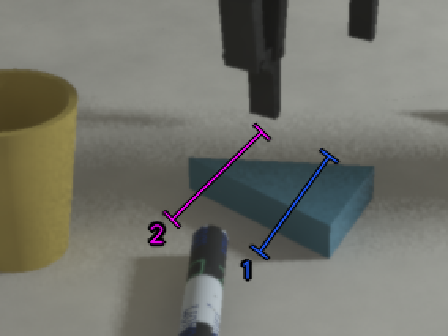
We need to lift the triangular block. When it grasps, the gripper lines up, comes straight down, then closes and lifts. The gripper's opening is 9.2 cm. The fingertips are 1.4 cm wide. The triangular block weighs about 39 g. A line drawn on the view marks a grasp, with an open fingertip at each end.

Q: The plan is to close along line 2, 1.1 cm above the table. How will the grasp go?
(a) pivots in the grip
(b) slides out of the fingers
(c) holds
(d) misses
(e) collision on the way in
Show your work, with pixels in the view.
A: Open fingertips: (172, 219) and (261, 131)
Way in: clear.
The fingers overlap it by 0.7 cm from their tips.
Width at the pads: 1.3 cm
Once gripped, the pads press on it about 20° from head-on.
Weight: about 39 g
Center of mass: (296, 198), 4.1 cm horizontally from the middle of where it's gripped
The pads can hold that.
Answer: c
